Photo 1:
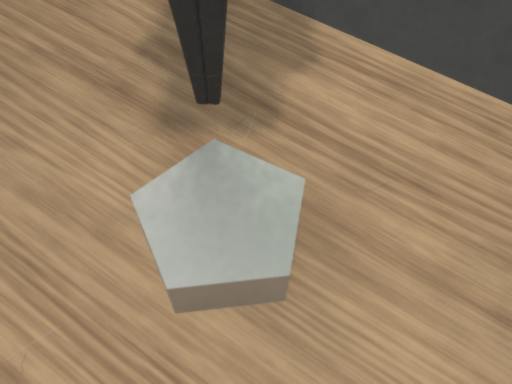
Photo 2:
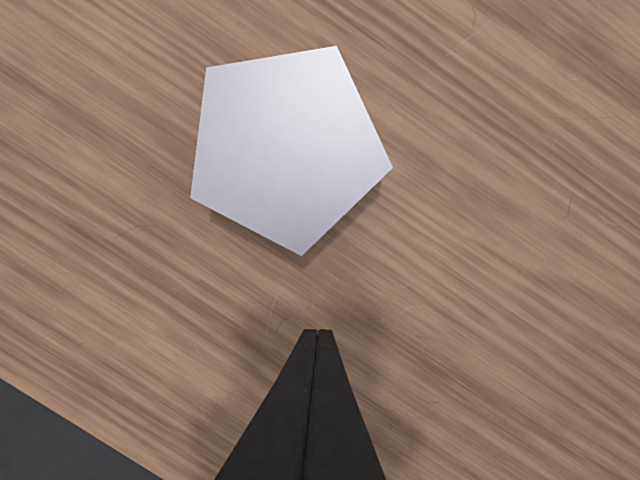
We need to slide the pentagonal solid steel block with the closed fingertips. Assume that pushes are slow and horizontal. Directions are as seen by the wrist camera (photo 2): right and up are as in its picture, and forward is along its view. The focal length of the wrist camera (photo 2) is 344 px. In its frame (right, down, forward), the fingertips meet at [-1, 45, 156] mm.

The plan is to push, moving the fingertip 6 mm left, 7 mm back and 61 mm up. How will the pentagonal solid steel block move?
It slides along with almost no turn.
